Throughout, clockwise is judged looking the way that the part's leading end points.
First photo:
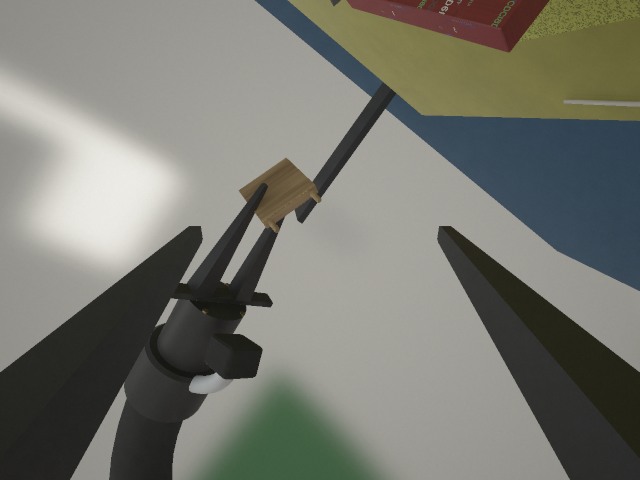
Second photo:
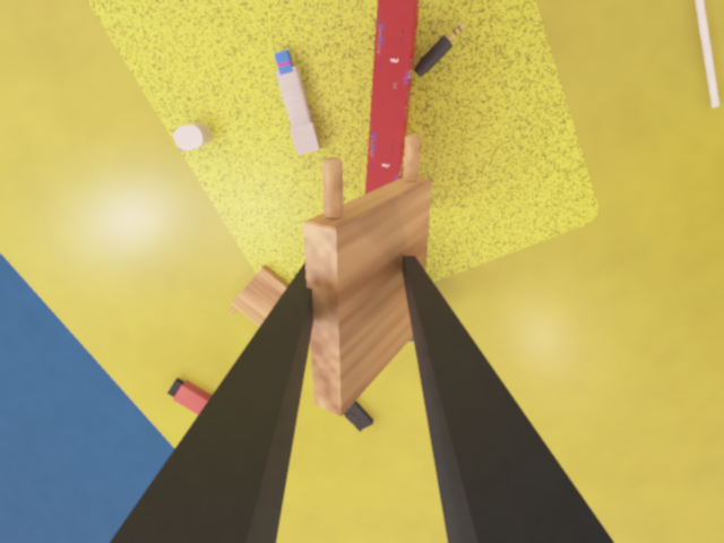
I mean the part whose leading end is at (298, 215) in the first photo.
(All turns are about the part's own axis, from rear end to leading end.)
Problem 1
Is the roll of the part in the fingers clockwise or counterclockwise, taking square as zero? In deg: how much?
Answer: 32 deg counterclockwise
